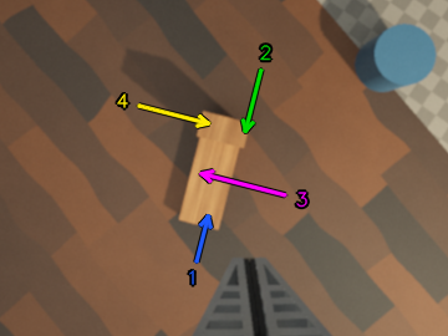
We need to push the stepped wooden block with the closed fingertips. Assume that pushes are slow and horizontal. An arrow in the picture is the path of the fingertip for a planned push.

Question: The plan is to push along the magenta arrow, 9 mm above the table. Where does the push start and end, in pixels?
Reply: From (284, 195) to (201, 173)

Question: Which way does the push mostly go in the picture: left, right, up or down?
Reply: left

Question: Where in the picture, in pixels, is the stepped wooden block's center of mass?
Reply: (216, 156)

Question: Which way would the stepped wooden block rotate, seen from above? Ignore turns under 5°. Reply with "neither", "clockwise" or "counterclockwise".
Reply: clockwise
